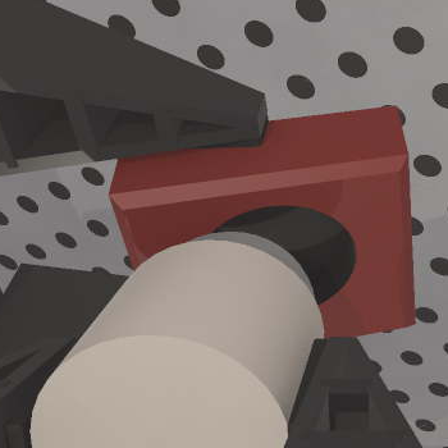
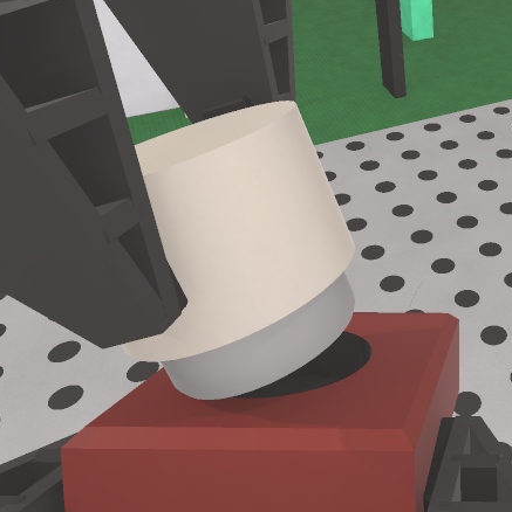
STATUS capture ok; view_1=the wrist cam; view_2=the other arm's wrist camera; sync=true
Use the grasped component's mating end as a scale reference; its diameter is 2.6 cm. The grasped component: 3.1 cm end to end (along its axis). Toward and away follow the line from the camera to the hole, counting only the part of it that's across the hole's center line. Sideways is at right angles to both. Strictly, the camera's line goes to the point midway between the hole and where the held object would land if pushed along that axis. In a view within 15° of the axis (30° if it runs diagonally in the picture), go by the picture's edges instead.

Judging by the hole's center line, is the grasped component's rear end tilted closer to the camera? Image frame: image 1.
yes

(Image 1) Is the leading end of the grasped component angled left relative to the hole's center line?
no

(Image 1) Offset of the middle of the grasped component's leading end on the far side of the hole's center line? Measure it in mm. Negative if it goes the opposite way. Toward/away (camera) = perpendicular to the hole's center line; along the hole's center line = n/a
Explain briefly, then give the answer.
Image 1: leading end at (237,299), hole at (278,264)
Image 2: leading end at (270,340), hole at (284,358)
Let g be the gap along the axis, d the offset away from image 1's camera, and s the offset to the right in image 1
s ≈ -6.5 mm
In image 1 it looks 5.1 mm out along the axis: 0.72 g + 0.69 d + 0.02 s = 5.1
In image 2 it looks 2.8 mm out along the axis: 0.93 g - 0.18 d + 0.32 s = 2.8
Solving: g = 5.6 mm, d = 1.8 mm
Answer: 1.8

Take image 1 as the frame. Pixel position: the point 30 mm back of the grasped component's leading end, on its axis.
(165,439)

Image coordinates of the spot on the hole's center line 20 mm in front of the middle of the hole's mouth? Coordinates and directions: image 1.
(279,364)

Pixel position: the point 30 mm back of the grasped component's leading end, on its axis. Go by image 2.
(179,151)

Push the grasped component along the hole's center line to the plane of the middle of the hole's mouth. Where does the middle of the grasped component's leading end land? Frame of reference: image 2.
(272,377)

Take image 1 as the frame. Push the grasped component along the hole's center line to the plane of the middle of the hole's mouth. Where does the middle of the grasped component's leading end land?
(238,273)
